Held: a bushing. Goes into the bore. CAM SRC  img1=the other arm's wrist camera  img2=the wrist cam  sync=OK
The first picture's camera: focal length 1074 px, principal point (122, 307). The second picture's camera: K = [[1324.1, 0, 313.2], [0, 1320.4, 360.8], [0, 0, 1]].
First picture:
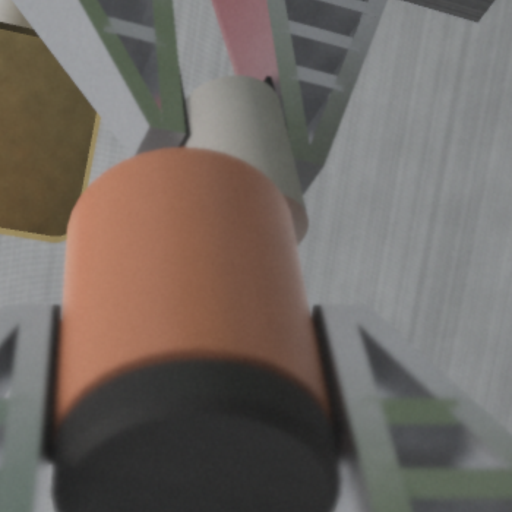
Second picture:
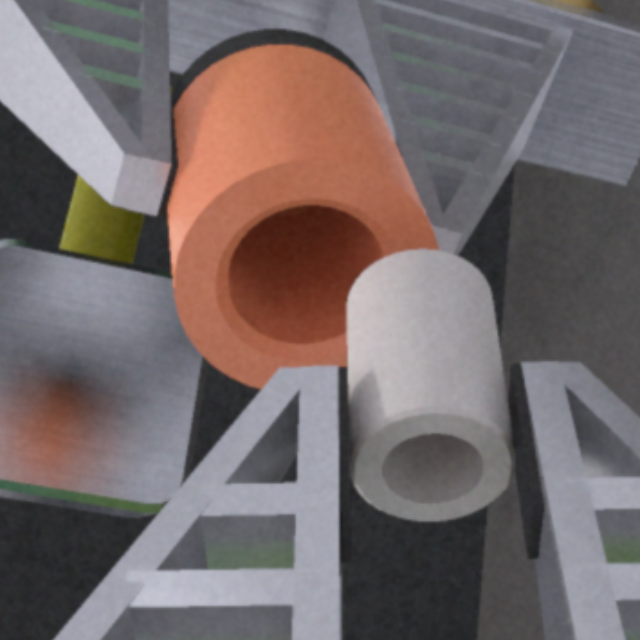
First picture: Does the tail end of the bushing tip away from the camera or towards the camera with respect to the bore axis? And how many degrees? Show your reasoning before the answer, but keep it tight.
Tip at (252, 231)
10 mm back along its center line: (239, 163)
If it were straight, that would be at (244, 176)
The difference has a component of 14.1 px towards the camera
At about 7.35 px/mm, that's 14.1 / 7.35 = 1.9 mm
Its tail end leans asin(1.9 / 10) = 11° that way, so its tip points away from the camera
=> 11 degrees towards
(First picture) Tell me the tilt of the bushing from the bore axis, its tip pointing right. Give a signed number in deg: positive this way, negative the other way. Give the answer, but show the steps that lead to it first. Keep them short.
Tip at (252, 231)
10 mm back along its center line: (239, 163)
If it were straight, that would be at (244, 176)
The difference has a component of 4.6 px left
At about 8.99 px/mm, that's 4.6 / 8.99 = 0.5 mm
Its tail end leans asin(0.5 / 10) = 3° that way, so its tip points right
=> 3
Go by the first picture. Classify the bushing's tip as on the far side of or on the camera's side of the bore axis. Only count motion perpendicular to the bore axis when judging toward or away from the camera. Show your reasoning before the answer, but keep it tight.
The first picture: tip at (252, 231), bore at (179, 242)
The second picture: tip at (419, 307), bore at (308, 283)
Let g be the gap along the axis, d the offset away from the first picture's camera, and s the offset to the right in the first picture
s ≈ 7.6 mm
In the first picture it looks 0.7 mm out along the axis: 0.62 g - 0.78 d + 0.04 s = 0.7
In the second picture it looks 8.3 mm across the axis (right is positive): 0.61 d + 0.79 s = 8.3
Solving: g = 5.4 mm, d = 3.8 mm
=> far side
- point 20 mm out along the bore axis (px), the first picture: (172, 133)
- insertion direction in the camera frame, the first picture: [0.00, 0.67, -0.74]
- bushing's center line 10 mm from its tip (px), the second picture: (426, 390)
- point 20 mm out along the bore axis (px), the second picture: (342, 419)
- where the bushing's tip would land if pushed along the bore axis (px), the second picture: (407, 275)
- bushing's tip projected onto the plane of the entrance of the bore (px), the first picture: (257, 263)
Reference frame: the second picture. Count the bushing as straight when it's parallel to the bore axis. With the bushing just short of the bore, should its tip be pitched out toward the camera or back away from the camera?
Back away from the camera
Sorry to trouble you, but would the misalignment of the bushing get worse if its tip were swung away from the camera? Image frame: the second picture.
No
